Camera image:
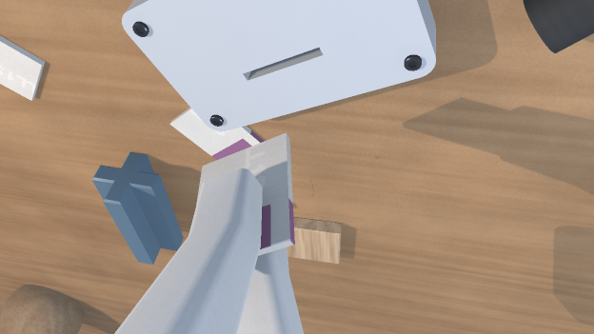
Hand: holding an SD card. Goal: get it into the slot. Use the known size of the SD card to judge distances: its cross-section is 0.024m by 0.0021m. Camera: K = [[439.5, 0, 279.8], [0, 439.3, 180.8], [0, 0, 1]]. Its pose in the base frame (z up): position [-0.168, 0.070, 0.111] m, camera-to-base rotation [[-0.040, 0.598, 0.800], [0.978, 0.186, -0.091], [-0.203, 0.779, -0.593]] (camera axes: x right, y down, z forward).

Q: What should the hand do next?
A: Tilt the SD card's back end 10 degrees to the left and 10 degrees away from the viewer, pivoting on its leading end. Twist it 3 degrees anticlockwise, as seen from its back end. Shift the SD card 0.002 m to the right and 0.008 m toward the viewer. Then guide it straight in.
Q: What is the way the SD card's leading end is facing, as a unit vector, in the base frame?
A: [0.13, -0.21, -0.97]
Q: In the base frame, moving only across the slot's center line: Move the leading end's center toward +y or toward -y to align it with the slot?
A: +y
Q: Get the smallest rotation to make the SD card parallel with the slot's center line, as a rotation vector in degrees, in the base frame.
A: [12, 8, 0]
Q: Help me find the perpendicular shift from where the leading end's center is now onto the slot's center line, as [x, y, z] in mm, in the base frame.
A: [-6.9, 3.5, 0.0]
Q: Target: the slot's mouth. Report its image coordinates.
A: [281, 64]
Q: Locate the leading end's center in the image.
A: [244, 152]
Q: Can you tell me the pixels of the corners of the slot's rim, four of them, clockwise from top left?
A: [242, 73], [319, 47], [323, 55], [247, 80]
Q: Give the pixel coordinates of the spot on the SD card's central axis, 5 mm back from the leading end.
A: [244, 165]
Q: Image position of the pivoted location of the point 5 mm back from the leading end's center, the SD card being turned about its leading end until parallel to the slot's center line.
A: [239, 167]
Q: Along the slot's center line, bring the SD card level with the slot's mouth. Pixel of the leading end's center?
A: [268, 82]
